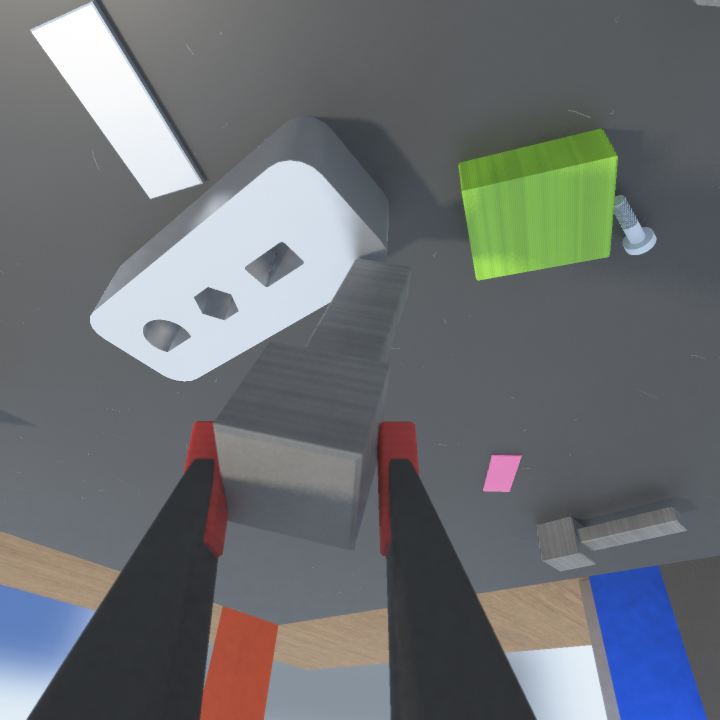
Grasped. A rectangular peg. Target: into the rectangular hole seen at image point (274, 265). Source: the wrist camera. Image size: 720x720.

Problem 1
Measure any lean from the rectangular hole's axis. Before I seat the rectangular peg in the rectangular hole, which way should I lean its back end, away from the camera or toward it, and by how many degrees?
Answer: Away from the camera, by 12 degrees.
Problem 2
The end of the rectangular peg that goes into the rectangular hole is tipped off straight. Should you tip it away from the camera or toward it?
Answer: toward
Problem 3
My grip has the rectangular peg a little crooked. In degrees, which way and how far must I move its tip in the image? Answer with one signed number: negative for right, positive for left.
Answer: 12°
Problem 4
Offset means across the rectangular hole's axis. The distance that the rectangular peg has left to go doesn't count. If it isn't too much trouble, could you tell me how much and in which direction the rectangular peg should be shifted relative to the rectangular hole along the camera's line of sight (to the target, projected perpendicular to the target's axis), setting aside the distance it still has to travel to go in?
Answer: 8 mm away from the camera
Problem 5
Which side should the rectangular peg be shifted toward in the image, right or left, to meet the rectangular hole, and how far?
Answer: Left, 40 mm
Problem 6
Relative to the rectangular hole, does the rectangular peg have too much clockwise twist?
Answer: Yes.
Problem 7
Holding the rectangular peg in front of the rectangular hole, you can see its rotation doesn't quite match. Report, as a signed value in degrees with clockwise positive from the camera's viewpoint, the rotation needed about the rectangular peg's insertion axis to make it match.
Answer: -40 degrees
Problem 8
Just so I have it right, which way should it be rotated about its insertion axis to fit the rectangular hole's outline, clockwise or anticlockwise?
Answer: Anticlockwise
